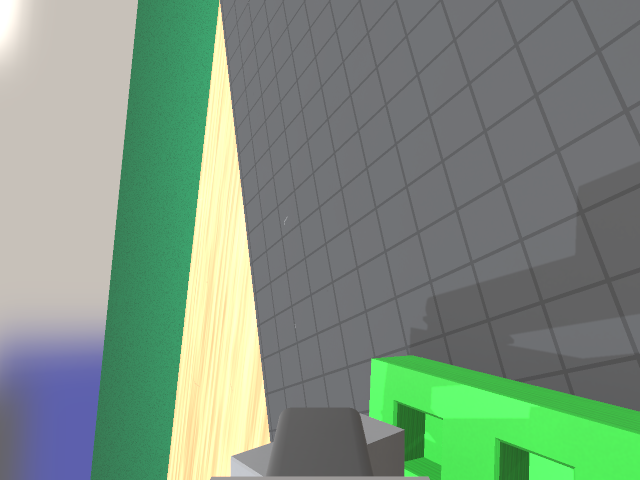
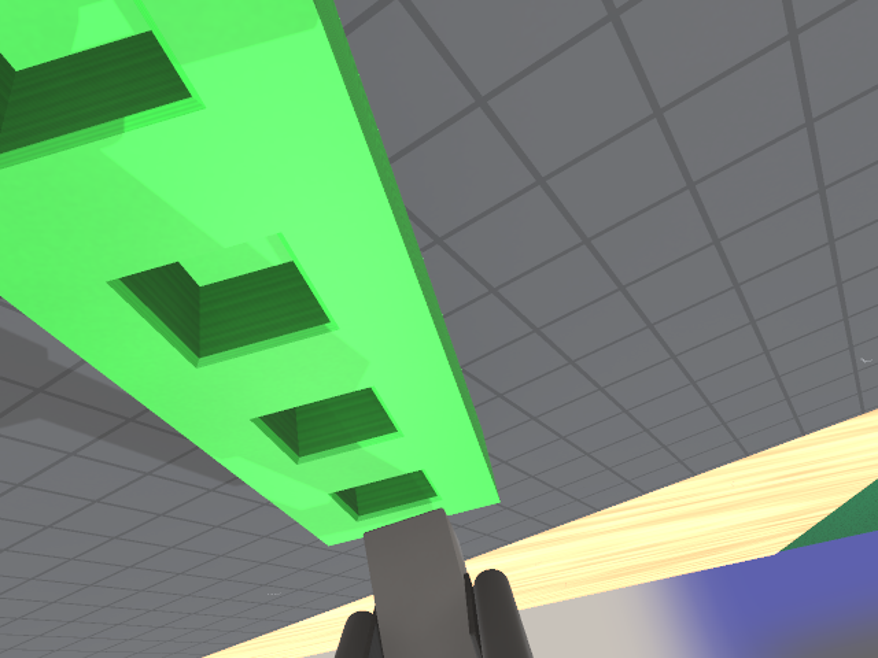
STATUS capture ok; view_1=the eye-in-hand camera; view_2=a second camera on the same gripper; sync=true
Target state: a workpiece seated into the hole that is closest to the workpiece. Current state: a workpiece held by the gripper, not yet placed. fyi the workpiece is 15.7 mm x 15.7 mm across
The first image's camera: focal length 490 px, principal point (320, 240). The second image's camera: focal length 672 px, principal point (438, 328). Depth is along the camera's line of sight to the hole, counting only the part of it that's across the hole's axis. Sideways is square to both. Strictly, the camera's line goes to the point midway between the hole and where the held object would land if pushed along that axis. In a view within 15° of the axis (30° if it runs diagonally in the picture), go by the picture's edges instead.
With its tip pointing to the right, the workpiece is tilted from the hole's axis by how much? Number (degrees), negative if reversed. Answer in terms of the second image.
-3
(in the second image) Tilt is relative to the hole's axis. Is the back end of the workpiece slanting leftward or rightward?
It slants rightward.
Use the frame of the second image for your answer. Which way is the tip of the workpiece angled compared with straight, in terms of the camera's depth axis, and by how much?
Away from the camera, 8°
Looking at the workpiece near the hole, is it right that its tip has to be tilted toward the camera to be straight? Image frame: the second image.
Yes
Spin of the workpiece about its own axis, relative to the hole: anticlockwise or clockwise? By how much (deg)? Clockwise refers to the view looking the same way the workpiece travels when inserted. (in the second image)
clockwise, 1°
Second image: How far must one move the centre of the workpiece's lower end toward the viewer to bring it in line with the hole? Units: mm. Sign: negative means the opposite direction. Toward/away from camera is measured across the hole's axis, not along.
4.9
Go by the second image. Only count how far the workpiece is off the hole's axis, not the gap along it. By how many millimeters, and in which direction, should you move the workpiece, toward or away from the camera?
4.9 mm toward the camera
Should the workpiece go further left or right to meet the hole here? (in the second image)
left
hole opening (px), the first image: (415, 443)
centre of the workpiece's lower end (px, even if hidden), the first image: (382, 450)
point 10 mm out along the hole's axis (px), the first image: (387, 449)
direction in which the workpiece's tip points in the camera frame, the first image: [0.75, 0.00, 0.66]
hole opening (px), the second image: (388, 497)
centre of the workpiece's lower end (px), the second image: (412, 535)
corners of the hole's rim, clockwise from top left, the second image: (333, 494), (420, 471), (438, 499), (359, 519)
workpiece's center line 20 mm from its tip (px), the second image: (436, 640)
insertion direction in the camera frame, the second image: [-0.19, -0.81, 0.55]
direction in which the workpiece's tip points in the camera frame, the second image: [-0.23, -0.72, 0.66]
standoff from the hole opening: 6.6 mm
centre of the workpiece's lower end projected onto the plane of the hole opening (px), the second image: (406, 502)
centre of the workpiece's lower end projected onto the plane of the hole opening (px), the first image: (401, 446)
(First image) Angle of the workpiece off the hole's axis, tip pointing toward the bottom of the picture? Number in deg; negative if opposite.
-7
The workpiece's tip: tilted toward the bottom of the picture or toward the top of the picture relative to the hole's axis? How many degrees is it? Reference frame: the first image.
up, 7°
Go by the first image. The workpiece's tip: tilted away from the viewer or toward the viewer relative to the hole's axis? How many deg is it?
away, 5°
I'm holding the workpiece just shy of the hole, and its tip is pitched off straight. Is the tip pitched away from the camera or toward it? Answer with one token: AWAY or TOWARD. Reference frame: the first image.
AWAY
